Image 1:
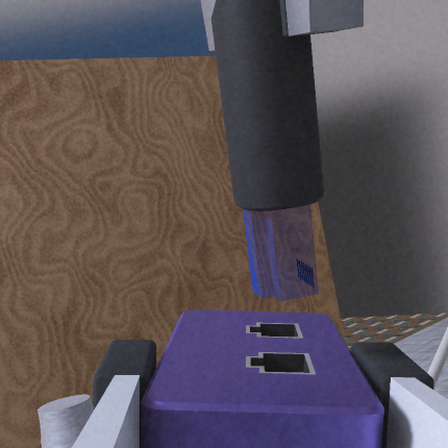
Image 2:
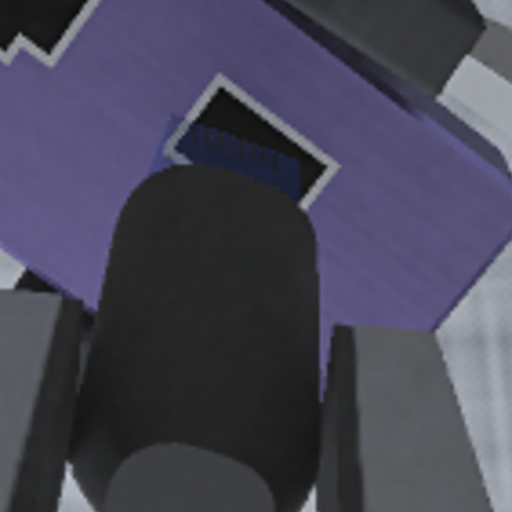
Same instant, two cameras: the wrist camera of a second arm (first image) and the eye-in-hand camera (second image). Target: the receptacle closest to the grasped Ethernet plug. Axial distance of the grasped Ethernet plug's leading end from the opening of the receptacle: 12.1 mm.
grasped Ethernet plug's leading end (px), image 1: [288, 289]
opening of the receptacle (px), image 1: [285, 362]
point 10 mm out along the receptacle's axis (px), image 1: [287, 304]
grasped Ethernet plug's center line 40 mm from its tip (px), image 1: [261, 39]
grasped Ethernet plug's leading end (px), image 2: [222, 169]
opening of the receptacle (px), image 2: [250, 157]
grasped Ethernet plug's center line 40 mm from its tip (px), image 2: [198, 421]
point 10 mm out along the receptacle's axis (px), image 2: [245, 182]
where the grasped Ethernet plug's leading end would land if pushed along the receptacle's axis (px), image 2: [230, 140]
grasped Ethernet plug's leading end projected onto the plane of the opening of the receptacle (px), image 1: [285, 359]
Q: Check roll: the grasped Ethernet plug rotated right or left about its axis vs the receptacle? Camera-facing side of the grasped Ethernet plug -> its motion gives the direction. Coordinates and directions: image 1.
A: right
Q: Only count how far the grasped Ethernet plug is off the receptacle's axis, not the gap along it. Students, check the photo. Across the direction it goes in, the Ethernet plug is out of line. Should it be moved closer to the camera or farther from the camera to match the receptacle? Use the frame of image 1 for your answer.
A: Closer
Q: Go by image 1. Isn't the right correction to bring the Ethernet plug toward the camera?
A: Yes
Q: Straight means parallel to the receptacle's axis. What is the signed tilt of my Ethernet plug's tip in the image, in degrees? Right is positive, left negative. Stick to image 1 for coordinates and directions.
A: 8°
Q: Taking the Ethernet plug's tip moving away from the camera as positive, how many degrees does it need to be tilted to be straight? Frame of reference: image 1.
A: -8°
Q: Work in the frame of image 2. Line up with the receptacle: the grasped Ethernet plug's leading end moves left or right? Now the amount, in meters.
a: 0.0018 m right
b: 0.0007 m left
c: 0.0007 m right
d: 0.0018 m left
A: a
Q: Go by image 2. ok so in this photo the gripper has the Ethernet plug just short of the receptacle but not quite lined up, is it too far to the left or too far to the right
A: too far to the left
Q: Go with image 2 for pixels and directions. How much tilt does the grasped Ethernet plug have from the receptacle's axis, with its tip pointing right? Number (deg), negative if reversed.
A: -1
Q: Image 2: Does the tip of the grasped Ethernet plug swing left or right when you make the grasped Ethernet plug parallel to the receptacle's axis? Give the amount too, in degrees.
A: right, 1°
